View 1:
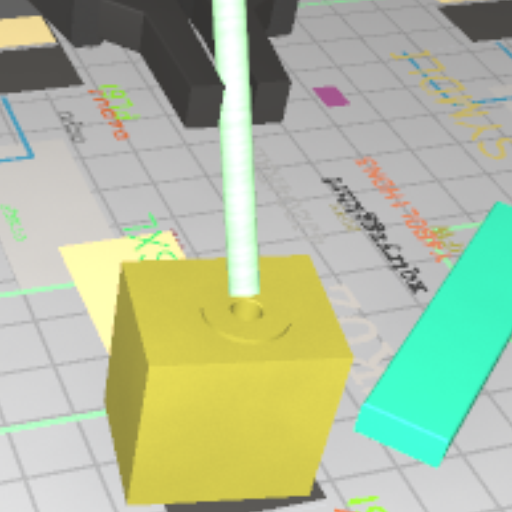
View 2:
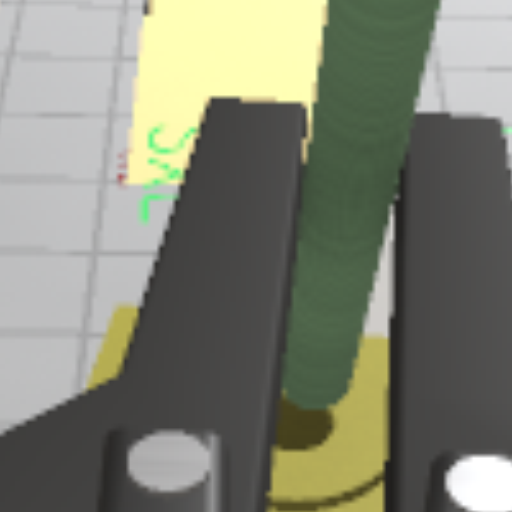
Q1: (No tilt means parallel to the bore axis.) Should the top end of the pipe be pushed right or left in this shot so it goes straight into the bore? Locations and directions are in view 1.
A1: Right.

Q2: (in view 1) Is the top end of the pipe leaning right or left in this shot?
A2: Left.

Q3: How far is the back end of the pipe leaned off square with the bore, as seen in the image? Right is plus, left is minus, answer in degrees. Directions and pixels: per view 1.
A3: -15.3°

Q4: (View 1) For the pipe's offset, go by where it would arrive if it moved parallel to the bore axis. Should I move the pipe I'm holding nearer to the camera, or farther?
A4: I should move it farther.

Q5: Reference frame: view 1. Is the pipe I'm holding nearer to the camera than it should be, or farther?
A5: It's nearer than it should be.

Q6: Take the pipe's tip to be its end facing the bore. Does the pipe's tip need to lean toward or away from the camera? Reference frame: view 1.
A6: It needs to lean away from the camera.

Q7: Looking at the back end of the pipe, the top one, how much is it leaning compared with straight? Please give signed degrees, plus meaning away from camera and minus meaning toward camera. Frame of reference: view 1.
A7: +27.0°

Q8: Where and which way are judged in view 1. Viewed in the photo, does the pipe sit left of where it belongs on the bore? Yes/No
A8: Yes

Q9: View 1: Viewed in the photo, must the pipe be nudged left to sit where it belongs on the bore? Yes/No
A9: No
